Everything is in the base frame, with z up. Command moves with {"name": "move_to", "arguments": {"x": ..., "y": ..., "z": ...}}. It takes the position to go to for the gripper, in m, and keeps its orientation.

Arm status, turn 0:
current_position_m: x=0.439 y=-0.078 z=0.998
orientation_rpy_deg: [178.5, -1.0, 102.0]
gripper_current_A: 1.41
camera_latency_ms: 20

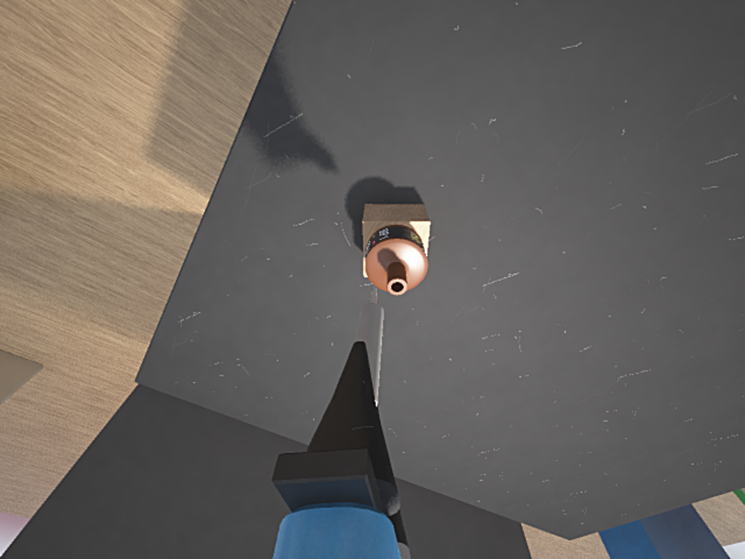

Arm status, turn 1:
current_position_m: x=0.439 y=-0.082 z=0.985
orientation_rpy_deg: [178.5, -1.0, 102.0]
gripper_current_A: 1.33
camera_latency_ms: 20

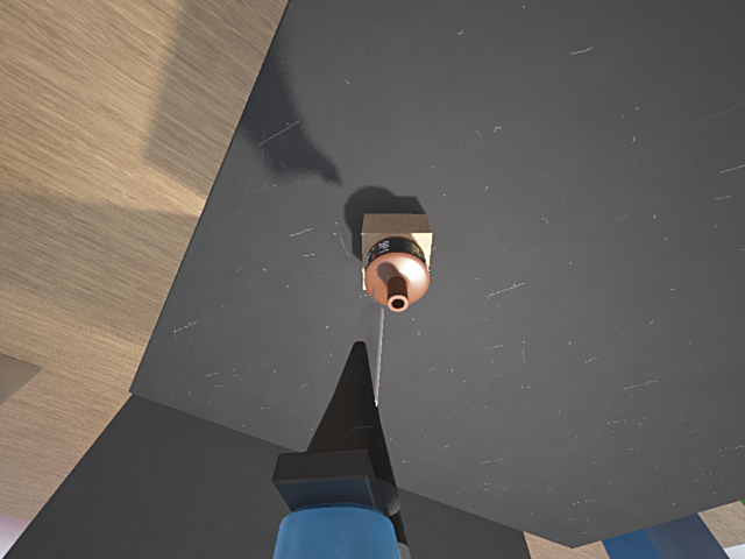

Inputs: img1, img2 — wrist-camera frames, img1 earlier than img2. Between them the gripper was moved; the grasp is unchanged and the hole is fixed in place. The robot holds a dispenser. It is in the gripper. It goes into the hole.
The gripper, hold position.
{"name": "move_to", "arguments": {"x": 0.439, "y": -0.082, "z": 0.985}}
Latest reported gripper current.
1.33 A
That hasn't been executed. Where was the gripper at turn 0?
x=0.439 y=-0.078 z=0.998
